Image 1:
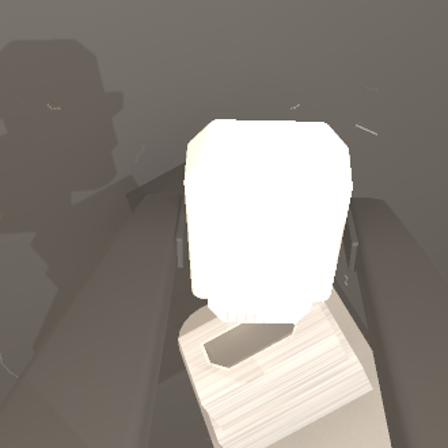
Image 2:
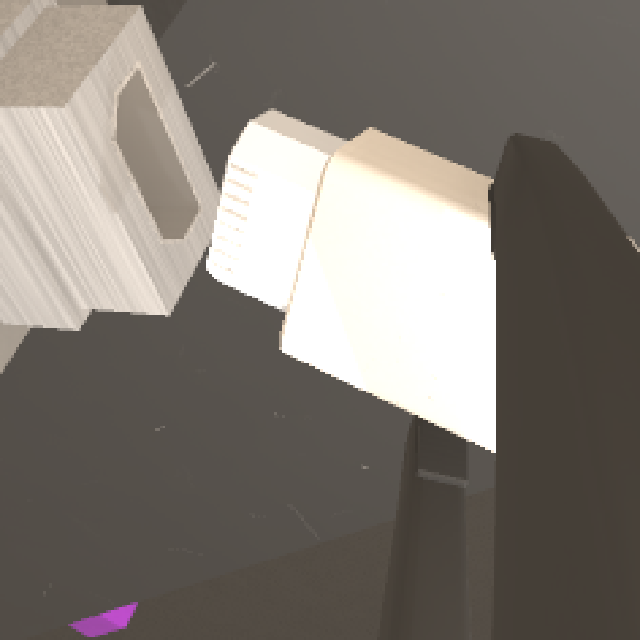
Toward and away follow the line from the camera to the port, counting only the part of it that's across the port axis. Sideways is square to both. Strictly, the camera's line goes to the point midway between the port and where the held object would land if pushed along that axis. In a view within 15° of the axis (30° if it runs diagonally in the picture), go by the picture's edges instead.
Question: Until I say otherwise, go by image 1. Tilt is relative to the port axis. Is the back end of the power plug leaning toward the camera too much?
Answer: Yes

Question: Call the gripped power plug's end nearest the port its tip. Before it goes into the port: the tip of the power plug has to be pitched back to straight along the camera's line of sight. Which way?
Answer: Toward the lens

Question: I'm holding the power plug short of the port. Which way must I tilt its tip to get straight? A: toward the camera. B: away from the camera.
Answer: A

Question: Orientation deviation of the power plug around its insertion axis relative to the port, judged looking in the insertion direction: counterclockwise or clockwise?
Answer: clockwise

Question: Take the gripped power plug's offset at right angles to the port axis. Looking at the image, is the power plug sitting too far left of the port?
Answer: No

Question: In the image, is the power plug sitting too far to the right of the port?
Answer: Yes

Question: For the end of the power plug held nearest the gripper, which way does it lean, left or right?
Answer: right

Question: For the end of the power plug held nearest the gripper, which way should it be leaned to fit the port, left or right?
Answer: left
